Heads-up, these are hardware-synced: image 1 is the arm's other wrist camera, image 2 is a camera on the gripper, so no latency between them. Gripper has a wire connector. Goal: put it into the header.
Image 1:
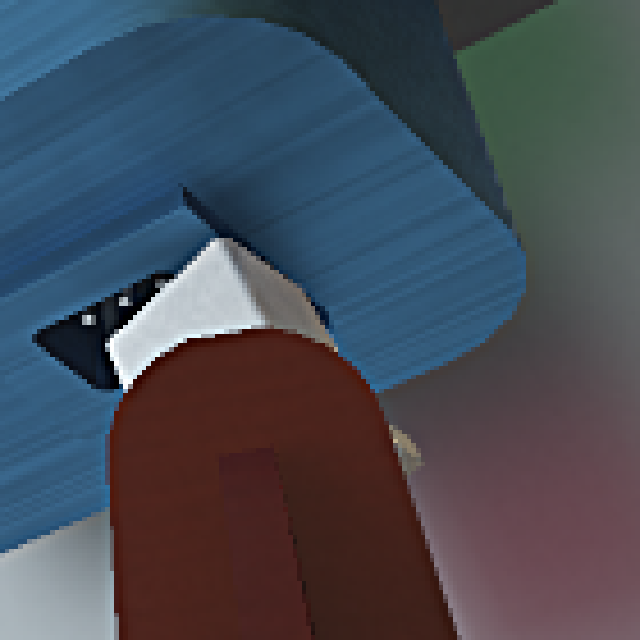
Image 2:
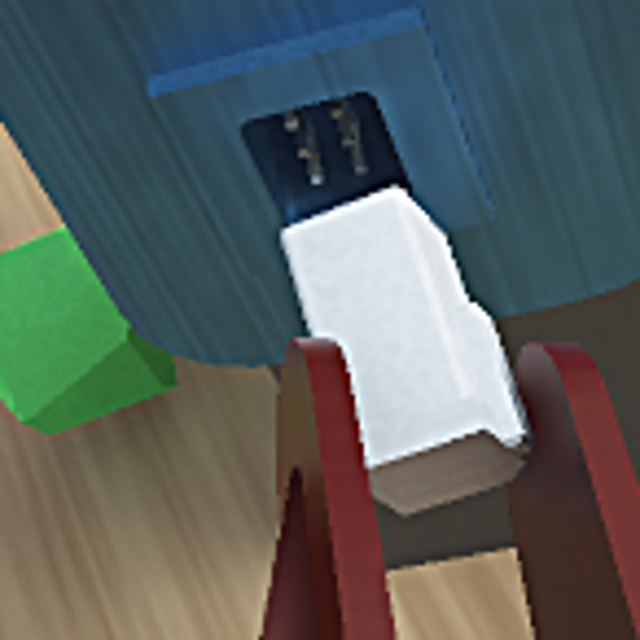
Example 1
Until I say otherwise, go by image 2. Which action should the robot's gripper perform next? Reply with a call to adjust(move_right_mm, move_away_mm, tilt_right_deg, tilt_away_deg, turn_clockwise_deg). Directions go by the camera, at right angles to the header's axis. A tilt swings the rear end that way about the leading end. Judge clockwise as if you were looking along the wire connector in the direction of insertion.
adjust(-1.5, -5.6, -8, -15, 7)

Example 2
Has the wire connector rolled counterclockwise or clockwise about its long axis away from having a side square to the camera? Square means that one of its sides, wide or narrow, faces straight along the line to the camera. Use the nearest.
counterclockwise

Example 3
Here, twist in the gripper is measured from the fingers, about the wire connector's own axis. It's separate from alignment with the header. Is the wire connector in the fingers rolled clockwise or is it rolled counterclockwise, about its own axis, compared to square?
counterclockwise

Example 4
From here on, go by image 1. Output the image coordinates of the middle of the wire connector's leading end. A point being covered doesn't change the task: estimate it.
[204, 317]

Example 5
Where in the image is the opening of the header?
[133, 333]

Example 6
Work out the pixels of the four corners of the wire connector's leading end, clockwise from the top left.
[101, 344], [220, 229], [308, 291], [189, 401]

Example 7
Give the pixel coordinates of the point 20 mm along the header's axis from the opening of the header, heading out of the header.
[174, 615]

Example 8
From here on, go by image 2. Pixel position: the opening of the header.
[327, 161]

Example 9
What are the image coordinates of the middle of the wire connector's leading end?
[363, 232]

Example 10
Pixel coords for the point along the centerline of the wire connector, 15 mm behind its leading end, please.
[436, 455]

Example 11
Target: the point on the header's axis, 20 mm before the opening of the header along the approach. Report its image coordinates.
[373, 436]

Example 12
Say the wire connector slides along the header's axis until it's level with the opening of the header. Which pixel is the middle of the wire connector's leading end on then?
[359, 210]

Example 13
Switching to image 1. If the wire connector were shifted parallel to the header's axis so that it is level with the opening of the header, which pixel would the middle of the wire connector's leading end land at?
[200, 295]
